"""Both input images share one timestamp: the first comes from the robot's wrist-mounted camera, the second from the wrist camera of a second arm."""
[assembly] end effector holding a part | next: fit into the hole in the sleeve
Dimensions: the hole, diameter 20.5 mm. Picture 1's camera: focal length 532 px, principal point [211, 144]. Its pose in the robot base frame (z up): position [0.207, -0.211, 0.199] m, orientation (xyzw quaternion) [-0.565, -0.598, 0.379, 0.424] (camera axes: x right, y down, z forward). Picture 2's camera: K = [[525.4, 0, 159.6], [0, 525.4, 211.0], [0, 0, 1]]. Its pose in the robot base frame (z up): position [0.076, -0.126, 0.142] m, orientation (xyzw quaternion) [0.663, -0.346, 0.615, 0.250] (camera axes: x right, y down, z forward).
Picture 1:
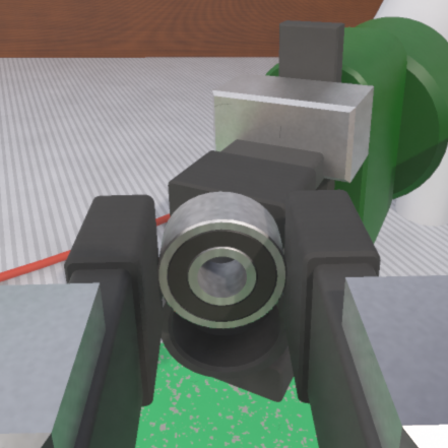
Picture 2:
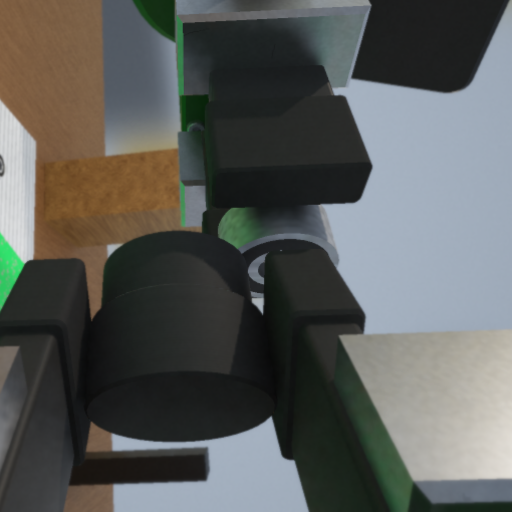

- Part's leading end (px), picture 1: [221, 244]
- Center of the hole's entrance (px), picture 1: [226, 327]
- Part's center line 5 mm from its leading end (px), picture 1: [221, 261]
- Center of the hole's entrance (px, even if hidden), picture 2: [175, 274]
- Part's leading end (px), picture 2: [279, 268]
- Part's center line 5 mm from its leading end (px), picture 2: [275, 245]
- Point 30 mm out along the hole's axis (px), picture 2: [170, 154]
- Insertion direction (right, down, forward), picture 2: [0.02, 0.77, -0.64]
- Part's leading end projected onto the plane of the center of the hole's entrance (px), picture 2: [280, 272]
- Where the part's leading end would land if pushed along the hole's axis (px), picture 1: [221, 241]
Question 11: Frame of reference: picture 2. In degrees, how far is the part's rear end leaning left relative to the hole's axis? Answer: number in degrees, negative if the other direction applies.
0.0
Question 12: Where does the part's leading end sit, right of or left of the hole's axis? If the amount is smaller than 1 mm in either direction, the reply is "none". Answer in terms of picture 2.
Right
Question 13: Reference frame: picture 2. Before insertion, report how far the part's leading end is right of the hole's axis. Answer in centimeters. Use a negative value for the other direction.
1.82
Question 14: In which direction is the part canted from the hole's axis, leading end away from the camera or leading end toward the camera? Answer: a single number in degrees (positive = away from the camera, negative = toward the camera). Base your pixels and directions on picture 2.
0.0
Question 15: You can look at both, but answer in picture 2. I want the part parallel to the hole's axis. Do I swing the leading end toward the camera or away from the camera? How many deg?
0.0°
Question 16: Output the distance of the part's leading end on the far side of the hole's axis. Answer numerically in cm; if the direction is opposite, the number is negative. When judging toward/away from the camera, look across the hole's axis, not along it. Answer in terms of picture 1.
-1.84
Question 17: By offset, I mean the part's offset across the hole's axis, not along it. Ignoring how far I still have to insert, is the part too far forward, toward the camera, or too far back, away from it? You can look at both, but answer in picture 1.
It's too far forward.
